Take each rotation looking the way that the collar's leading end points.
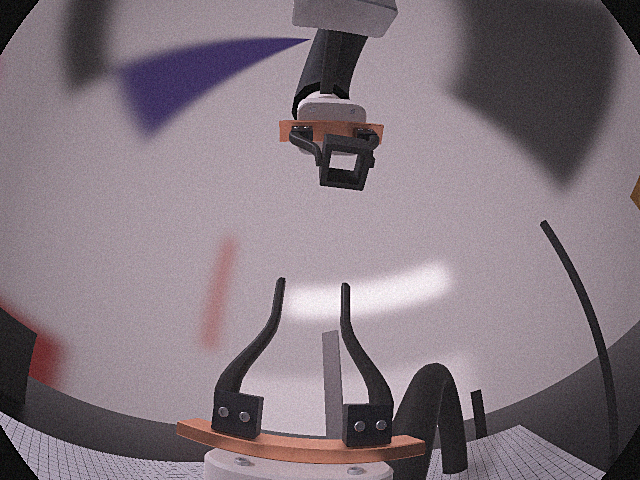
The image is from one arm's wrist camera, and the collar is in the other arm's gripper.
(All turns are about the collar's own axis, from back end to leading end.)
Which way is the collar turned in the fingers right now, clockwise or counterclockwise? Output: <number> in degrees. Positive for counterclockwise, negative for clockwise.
6
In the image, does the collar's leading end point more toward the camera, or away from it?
Toward
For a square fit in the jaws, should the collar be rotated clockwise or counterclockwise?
Clockwise
